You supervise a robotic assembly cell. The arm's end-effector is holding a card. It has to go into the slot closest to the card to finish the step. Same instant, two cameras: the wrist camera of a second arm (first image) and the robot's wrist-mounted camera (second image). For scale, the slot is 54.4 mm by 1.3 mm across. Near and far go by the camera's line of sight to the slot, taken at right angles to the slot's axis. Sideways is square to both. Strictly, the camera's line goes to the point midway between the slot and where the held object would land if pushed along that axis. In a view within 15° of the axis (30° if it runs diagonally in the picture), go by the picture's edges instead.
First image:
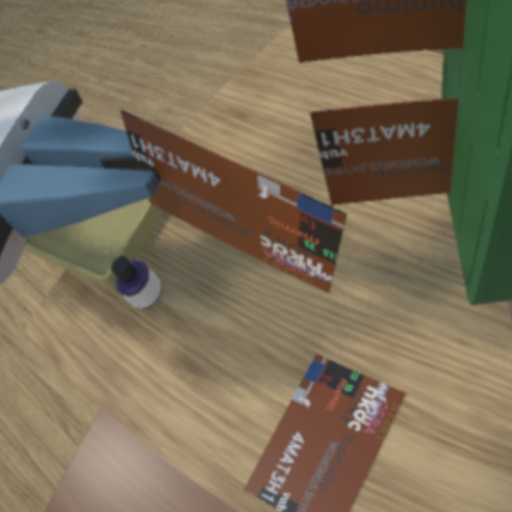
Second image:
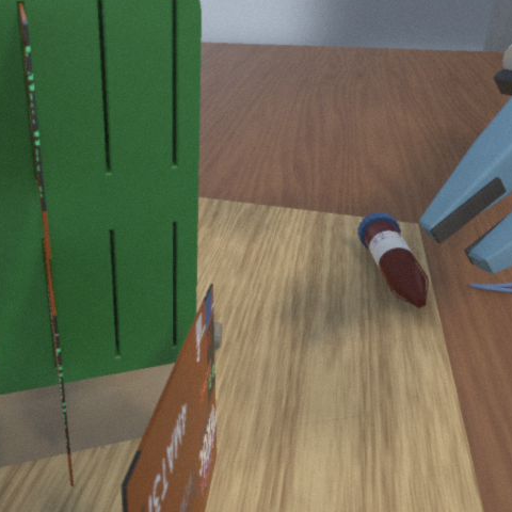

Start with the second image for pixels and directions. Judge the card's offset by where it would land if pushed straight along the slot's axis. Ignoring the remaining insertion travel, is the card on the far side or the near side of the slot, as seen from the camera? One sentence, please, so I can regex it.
It is on the near side.

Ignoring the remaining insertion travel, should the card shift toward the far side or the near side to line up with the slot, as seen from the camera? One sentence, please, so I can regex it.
It should shift toward the far side.

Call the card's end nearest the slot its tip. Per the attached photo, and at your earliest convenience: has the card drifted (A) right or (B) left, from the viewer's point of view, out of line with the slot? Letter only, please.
B

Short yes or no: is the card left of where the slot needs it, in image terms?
Yes

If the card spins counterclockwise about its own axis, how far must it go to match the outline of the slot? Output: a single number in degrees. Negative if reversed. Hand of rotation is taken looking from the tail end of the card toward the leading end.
-1.3

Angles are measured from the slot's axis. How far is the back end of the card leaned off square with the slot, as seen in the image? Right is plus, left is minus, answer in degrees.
-19.6°

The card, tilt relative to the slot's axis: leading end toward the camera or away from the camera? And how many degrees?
Away, 24.3 degrees

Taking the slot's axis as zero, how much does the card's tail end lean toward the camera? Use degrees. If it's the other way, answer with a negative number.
24.3
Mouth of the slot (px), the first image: (476, 249)
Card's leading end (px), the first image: (336, 259)
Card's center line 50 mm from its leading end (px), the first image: (210, 198)
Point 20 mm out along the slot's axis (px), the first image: (417, 256)
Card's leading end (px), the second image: (213, 371)
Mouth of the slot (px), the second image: (175, 288)
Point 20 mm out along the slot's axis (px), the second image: (190, 319)
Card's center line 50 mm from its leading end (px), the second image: (180, 486)
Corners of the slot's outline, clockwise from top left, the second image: (173, 225), (176, 225), (176, 344), (173, 345)
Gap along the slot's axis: 4.68 cm
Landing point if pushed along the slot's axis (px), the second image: (171, 286)
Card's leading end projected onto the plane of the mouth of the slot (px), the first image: (476, 244)
